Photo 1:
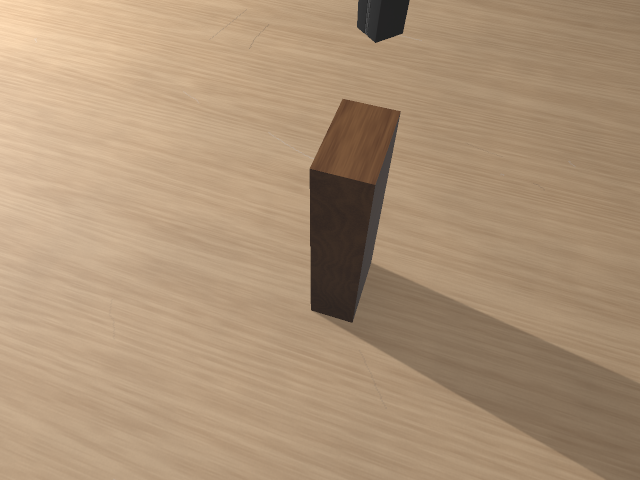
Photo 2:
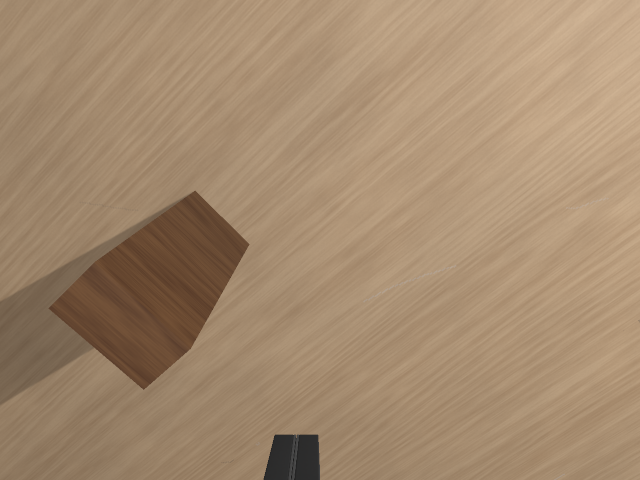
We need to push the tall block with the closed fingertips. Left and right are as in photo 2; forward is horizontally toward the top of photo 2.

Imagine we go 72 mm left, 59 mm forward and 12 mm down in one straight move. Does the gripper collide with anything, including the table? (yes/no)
yes
